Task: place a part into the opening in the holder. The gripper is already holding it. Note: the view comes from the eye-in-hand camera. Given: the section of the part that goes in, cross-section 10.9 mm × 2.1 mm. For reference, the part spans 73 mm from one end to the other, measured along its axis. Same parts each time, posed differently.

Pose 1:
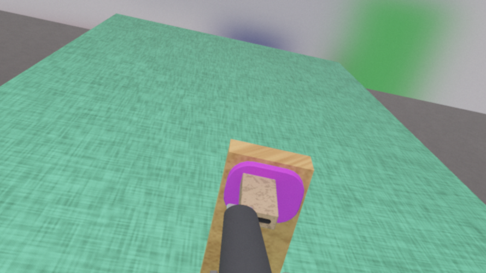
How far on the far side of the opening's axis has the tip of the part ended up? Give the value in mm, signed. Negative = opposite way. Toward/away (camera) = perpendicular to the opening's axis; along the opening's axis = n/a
-6.3
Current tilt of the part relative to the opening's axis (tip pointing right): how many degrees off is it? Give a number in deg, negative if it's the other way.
-4
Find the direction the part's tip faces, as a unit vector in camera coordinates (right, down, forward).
[-0.04, -0.35, 0.94]

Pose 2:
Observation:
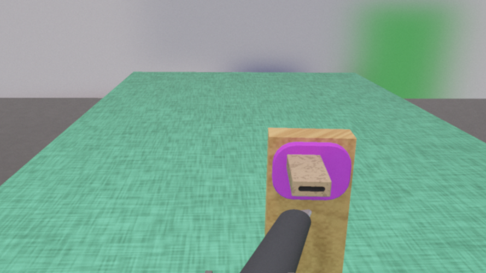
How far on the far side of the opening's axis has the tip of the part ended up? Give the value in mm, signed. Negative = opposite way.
4.7
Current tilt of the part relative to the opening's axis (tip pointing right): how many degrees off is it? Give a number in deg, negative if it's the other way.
17
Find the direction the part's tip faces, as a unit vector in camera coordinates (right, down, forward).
[0.33, -0.31, 0.89]

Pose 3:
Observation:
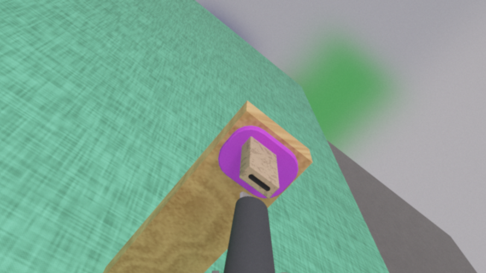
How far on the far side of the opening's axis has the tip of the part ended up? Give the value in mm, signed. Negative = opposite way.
3.5
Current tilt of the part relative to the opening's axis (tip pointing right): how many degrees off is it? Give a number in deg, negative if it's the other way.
0
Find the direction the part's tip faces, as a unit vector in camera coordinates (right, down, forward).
[0.03, -0.41, 0.91]

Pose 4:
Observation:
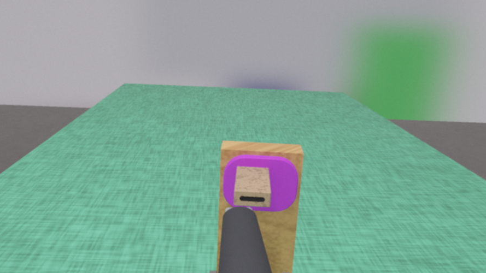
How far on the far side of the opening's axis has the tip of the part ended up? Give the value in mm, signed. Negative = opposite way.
-1.0
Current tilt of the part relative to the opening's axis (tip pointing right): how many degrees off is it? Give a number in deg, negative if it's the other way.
-4
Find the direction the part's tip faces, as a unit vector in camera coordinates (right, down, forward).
[-0.05, -0.33, 0.94]
